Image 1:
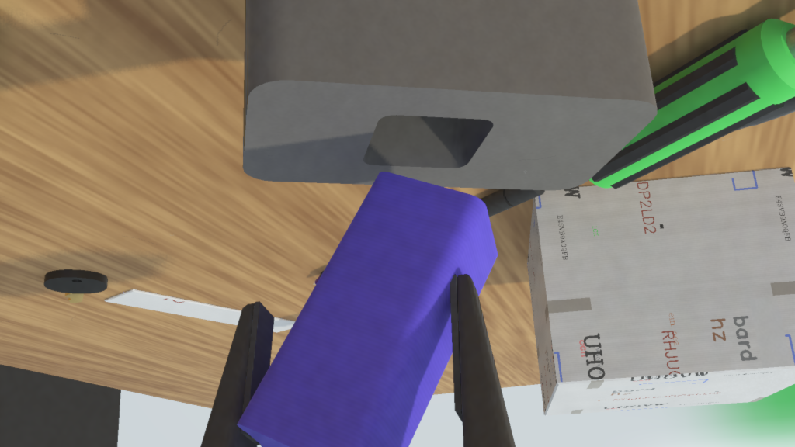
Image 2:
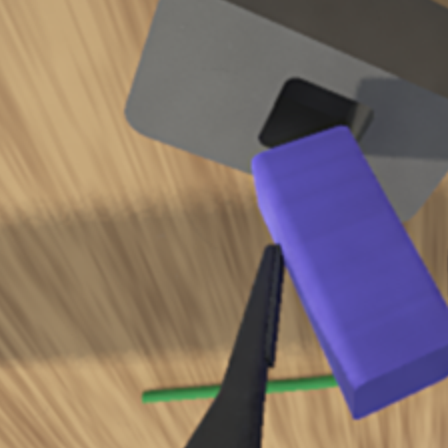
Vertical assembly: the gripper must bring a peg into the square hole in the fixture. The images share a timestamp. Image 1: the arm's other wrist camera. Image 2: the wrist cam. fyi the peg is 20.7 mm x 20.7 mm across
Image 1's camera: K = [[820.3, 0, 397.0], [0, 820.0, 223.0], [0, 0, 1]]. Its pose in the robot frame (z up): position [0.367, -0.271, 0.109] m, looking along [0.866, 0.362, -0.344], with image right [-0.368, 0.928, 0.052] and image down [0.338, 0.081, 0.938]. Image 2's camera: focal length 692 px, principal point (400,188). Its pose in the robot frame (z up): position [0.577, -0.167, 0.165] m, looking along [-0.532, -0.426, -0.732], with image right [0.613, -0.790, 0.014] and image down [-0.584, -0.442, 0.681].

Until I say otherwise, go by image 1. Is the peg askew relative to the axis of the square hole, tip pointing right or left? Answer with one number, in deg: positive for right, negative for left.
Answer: 28
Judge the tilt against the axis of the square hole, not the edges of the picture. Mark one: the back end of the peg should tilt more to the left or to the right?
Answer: right
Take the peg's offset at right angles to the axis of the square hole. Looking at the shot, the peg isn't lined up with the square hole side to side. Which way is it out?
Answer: Right
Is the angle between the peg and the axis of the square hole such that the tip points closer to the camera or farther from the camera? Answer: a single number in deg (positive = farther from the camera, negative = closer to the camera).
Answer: 9
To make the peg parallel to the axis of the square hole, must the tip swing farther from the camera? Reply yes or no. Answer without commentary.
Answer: no
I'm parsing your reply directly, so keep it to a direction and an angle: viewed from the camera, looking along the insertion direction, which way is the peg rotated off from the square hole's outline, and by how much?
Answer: counterclockwise 27°
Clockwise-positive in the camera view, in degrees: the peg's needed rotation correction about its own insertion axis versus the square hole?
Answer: 27°
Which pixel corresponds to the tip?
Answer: (439,216)
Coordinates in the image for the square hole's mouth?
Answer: (425,143)
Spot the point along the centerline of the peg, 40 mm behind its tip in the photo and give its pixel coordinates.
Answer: (336,416)
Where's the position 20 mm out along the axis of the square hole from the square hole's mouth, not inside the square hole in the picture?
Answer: (433,245)
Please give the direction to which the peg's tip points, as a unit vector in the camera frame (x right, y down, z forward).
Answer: [0.43, -0.80, 0.41]
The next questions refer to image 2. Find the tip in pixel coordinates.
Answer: (303,169)
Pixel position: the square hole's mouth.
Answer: (315,127)
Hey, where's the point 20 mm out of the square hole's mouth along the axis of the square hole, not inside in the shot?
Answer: (308,188)
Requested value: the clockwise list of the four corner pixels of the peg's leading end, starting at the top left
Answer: (250,156), (349,122), (348,181), (260,213)
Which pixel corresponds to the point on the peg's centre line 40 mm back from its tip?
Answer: (386,337)
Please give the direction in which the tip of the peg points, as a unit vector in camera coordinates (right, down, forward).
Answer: [-0.44, -0.76, 0.47]
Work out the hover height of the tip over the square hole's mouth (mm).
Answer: 14.6 mm
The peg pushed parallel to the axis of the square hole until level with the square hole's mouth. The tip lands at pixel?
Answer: (309,126)
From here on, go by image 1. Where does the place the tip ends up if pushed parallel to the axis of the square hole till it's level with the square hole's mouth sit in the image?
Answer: (433,142)
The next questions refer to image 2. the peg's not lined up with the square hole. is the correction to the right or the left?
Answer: to the right
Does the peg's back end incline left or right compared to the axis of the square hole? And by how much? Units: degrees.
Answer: right, 28°
